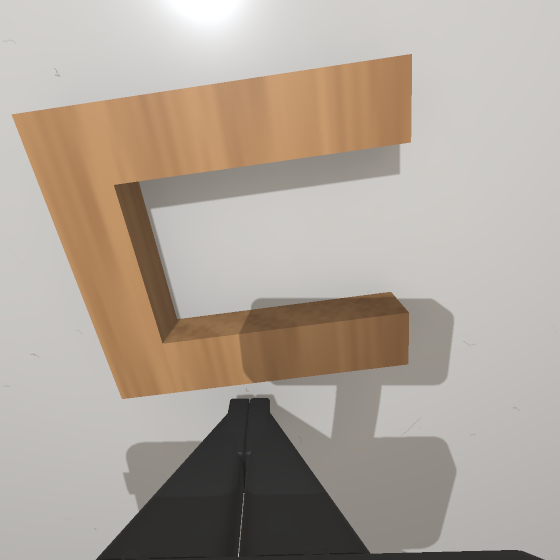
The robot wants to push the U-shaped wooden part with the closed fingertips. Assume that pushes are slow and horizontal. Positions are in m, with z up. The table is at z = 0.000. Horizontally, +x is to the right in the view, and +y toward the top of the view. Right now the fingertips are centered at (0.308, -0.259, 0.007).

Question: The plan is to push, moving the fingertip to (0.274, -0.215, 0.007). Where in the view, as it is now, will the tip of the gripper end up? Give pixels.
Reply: (141, 311)

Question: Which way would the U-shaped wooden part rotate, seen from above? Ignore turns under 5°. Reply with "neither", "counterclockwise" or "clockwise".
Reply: clockwise
